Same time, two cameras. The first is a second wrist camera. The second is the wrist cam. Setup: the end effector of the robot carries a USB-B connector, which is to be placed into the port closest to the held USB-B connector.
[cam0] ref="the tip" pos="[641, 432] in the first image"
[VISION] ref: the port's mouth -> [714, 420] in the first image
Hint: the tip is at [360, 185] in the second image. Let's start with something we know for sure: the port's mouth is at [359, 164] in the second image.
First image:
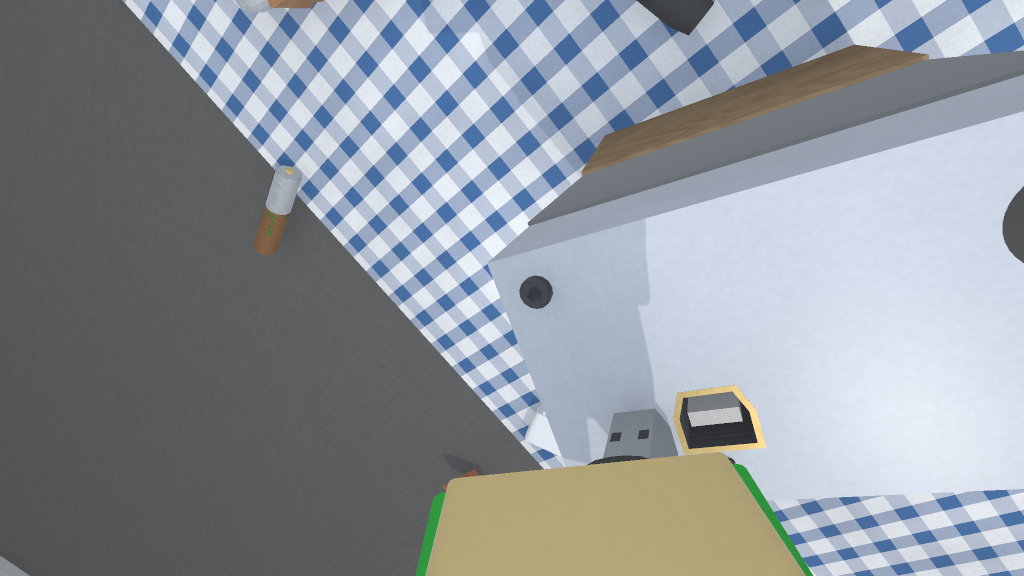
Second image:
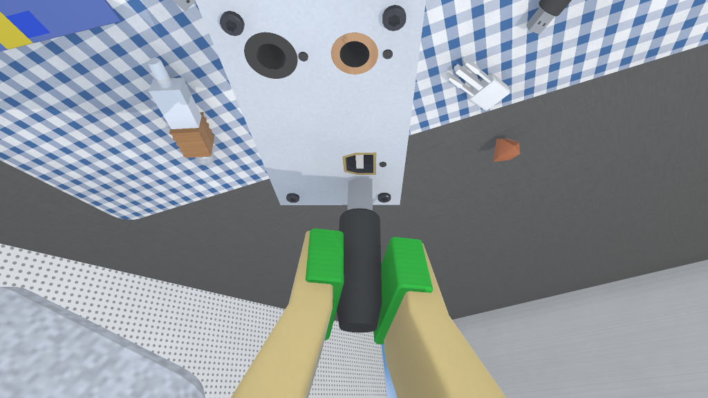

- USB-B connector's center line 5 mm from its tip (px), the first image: [637, 456]
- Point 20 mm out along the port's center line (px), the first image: [722, 543]
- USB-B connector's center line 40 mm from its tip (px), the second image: [358, 316]
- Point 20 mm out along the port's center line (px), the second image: [358, 224]
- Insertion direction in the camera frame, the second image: [0.03, -0.84, 0.54]
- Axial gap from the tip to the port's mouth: 1.0 mm
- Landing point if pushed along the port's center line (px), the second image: [360, 183]
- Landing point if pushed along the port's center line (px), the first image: [642, 428]

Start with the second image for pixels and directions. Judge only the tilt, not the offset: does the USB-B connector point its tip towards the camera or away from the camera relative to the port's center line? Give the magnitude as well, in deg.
0°

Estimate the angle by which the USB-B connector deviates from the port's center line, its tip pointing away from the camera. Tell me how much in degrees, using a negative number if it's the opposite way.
0

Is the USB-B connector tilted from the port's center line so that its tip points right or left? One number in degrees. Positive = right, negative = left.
0

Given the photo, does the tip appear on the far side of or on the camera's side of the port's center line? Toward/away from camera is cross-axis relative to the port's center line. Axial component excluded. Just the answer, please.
Far side

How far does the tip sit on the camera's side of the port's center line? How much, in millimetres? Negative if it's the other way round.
-9.6

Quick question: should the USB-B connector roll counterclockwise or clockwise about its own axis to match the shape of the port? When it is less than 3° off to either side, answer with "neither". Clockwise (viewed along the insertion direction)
neither

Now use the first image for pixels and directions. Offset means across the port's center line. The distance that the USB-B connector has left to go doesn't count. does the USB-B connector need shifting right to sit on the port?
yes

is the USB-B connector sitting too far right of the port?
no
